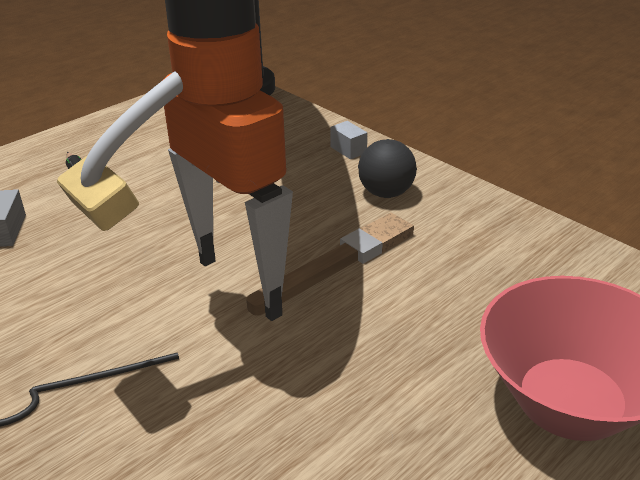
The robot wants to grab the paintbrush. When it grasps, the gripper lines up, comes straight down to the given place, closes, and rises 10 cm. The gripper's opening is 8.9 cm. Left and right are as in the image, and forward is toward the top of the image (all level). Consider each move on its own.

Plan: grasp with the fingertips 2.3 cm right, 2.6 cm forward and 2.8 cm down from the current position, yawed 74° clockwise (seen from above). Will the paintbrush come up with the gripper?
No.

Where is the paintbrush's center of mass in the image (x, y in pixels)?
(342, 256)

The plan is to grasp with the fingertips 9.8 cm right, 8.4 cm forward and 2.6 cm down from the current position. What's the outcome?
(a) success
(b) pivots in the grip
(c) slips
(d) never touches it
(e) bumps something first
a

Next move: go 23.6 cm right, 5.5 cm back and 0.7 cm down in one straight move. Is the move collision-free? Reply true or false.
false

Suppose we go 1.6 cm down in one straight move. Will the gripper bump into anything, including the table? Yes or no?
No

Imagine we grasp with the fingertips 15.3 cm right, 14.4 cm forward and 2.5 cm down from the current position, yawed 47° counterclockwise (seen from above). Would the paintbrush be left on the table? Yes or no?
Yes

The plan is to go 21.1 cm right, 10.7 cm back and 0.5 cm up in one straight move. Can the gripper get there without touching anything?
No

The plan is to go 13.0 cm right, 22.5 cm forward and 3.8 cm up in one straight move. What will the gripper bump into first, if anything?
Nothing

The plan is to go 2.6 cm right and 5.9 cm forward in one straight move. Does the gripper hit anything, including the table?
No
